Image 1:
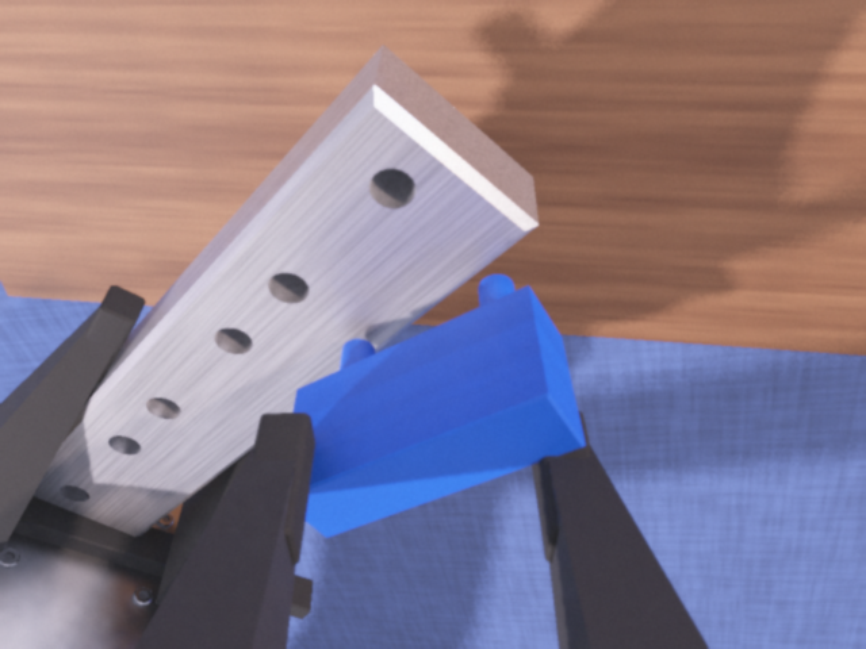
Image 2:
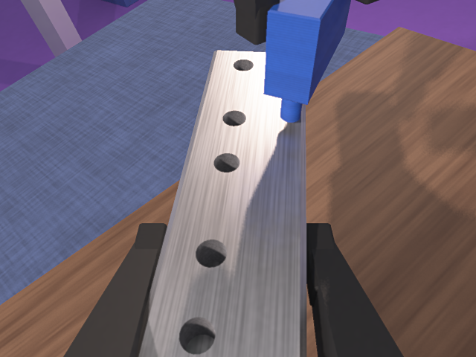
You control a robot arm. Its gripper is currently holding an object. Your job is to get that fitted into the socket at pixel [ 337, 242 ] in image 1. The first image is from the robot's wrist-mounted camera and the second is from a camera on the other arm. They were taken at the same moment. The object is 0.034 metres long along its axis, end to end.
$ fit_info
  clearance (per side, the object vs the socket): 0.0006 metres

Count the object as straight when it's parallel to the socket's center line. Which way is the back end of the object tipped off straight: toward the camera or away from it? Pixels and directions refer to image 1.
The back end is tipped toward the camera.
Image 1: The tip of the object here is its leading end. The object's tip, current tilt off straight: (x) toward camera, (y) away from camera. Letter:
y
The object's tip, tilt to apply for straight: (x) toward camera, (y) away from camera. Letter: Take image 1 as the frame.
x
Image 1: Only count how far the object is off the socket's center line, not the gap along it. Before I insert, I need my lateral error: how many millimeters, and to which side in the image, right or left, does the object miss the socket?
16.8 mm, right
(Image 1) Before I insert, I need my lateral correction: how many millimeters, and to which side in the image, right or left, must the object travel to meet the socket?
16.8 mm, left
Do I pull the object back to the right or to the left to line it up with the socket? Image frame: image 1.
left
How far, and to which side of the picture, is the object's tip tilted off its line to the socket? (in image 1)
2° to the left
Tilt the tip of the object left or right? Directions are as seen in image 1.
Right
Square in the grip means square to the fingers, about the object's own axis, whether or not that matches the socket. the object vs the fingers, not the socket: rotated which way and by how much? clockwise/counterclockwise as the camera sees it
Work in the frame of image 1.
counterclockwise, 31°
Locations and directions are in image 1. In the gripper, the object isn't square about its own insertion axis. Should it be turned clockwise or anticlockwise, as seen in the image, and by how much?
clockwise, 31°
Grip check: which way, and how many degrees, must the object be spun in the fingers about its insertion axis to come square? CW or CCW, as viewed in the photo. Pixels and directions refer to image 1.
CW 31°
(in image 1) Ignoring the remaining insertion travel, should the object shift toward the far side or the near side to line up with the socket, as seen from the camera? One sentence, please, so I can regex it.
It should shift toward the near side.
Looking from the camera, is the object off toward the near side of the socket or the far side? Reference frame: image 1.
Far side
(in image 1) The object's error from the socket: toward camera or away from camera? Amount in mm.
Away from camera, 13.2 mm.
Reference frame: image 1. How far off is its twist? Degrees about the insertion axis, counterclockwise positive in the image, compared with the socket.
-17
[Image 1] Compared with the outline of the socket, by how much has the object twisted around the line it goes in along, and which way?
Clockwise, 17°.
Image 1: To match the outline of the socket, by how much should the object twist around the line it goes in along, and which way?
Anticlockwise, 17°.
